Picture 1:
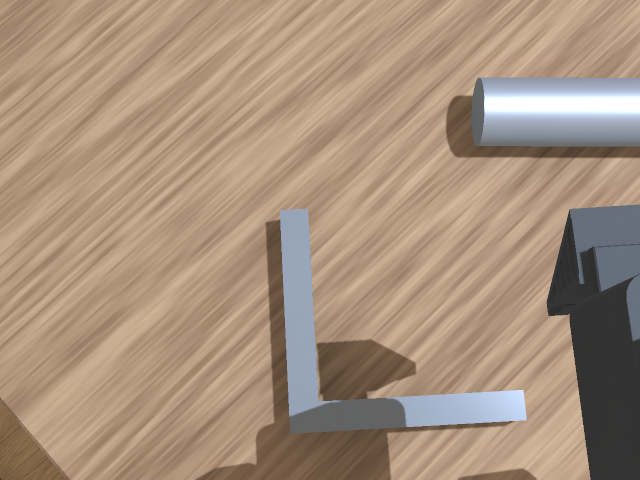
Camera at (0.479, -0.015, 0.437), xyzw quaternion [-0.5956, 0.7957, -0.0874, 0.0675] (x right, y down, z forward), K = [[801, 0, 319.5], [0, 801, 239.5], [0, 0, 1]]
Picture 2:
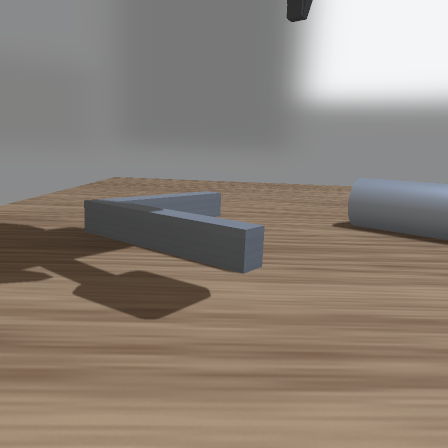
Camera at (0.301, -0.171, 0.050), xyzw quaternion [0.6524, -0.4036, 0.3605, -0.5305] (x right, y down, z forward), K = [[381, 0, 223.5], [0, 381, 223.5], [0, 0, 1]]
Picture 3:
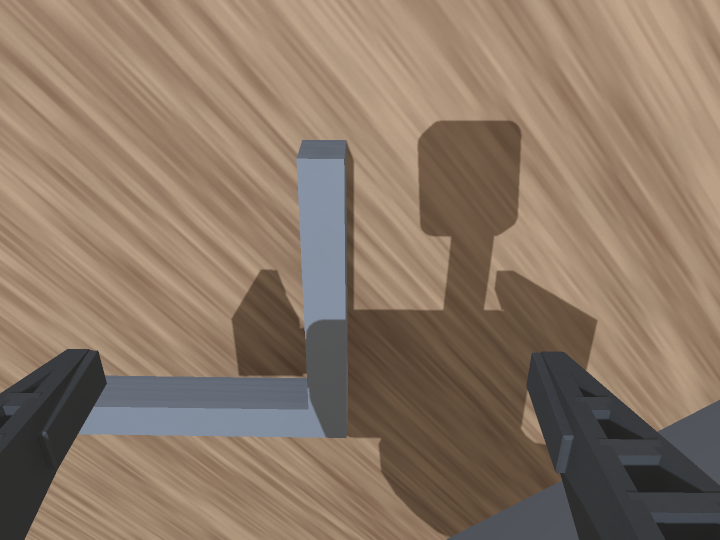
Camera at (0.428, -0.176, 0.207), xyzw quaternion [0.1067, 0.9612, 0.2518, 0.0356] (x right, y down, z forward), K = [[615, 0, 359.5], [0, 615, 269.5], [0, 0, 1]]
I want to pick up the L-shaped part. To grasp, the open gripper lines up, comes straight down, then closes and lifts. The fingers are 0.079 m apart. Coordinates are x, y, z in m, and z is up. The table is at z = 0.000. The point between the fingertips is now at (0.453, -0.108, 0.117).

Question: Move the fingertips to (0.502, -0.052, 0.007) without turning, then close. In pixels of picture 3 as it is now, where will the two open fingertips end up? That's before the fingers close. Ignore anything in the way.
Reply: (155, 323) and (355, 324)

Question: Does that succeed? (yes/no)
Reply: yes

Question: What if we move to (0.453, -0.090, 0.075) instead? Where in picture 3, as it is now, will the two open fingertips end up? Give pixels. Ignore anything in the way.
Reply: (194, 321) and (498, 322)

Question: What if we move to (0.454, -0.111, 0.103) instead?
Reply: (122, 314) and (510, 316)

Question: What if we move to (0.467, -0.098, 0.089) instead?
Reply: (114, 337) and (448, 338)

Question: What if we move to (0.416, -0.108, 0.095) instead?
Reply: (308, 270) and (688, 272)

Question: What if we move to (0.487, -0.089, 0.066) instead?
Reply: (90, 328) and (372, 330)
